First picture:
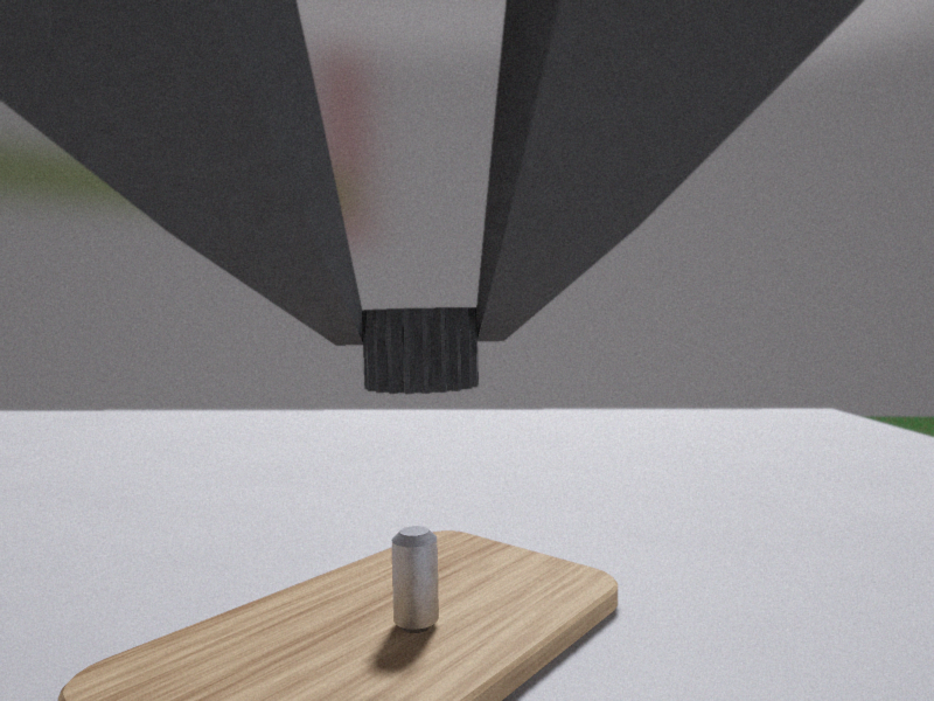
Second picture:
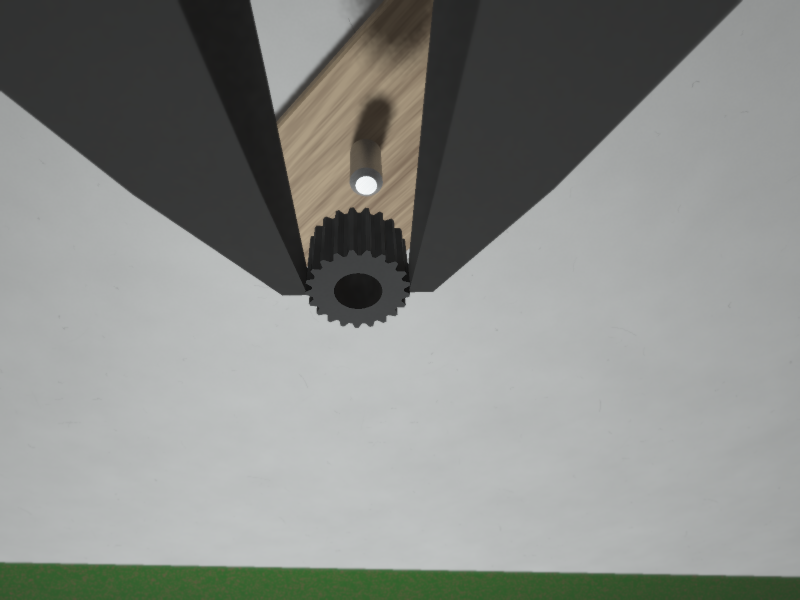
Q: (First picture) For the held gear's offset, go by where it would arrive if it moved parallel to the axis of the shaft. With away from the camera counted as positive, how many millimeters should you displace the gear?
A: 2 mm

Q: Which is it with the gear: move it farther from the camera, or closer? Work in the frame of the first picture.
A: Move it farther from the camera, 2 mm.

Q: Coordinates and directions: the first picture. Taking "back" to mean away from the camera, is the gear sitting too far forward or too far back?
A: too far forward

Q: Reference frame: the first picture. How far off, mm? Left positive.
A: -3 mm

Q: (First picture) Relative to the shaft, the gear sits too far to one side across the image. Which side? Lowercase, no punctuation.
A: right
